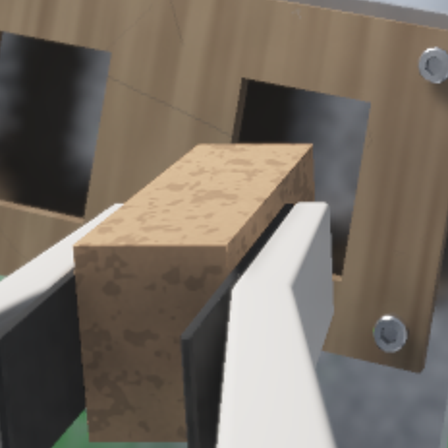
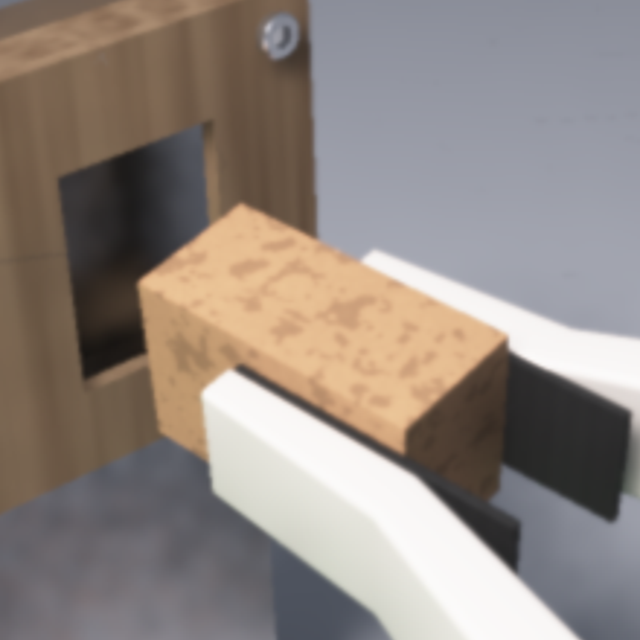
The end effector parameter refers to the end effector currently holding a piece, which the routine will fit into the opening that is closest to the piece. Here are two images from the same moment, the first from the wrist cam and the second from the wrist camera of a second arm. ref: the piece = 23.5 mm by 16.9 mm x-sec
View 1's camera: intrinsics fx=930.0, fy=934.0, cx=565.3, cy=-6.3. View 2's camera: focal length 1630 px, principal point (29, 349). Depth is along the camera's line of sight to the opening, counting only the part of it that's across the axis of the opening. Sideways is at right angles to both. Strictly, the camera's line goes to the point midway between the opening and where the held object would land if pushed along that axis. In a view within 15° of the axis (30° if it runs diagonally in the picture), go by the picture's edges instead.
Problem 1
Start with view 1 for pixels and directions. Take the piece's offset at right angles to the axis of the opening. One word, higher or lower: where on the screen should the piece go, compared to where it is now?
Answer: higher
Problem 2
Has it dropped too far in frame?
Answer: Yes
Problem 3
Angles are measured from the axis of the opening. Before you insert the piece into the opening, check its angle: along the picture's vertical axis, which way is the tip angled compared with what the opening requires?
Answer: Up
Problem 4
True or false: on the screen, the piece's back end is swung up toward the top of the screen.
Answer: False
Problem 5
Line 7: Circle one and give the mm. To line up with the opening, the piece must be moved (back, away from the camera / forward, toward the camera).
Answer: Forward, toward the camera, 2.5 mm
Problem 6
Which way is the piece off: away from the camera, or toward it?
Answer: away
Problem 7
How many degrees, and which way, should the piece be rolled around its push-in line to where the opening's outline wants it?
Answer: 9.2° clockwise.
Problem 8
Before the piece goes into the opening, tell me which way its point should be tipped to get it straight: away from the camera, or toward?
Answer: Toward
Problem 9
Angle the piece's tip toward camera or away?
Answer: toward
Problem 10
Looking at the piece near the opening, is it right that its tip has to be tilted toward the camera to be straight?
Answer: Yes
